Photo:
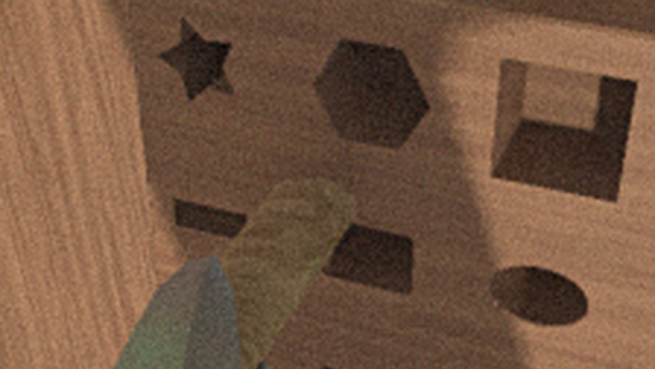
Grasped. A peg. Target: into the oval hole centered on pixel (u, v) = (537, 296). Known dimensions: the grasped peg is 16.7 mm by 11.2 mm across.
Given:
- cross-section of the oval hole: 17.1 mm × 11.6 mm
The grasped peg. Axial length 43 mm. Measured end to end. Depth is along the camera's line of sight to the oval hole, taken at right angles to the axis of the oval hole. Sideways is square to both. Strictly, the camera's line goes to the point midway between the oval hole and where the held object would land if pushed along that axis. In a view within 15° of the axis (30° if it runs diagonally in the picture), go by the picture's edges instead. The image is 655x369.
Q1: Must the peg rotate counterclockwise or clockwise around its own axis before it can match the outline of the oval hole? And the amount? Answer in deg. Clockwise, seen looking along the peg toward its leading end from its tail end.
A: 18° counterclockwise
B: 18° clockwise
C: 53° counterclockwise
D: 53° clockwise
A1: B
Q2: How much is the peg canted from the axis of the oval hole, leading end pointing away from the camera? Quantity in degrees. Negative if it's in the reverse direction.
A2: -5
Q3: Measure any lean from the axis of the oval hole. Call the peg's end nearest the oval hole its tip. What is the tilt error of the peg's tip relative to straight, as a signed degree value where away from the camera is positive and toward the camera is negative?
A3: -5°
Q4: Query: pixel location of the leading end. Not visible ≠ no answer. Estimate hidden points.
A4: [312, 204]
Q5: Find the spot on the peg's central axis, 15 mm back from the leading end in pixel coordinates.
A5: [274, 258]
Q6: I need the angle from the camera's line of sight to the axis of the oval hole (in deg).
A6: 37°
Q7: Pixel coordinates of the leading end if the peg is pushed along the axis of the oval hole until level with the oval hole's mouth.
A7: [328, 185]
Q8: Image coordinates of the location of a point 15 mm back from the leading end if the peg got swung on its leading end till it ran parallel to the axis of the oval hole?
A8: [274, 250]
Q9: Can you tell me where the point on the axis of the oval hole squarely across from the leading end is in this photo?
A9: [526, 320]
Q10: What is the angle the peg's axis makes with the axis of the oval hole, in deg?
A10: 6°
